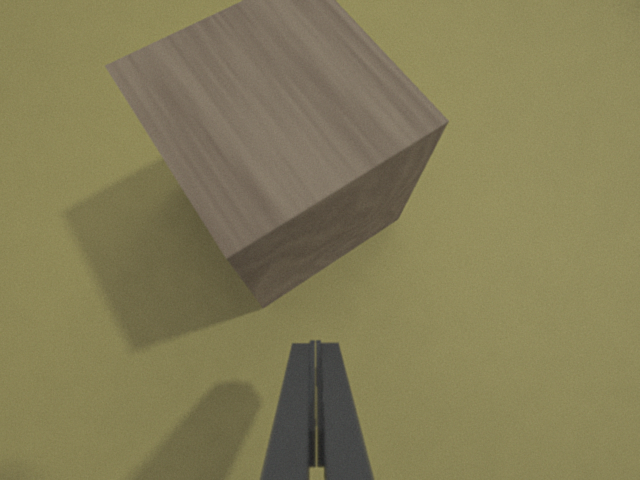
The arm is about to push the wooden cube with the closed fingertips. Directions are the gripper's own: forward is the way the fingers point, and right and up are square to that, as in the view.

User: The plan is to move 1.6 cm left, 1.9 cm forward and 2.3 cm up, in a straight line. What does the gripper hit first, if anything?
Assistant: The wooden cube
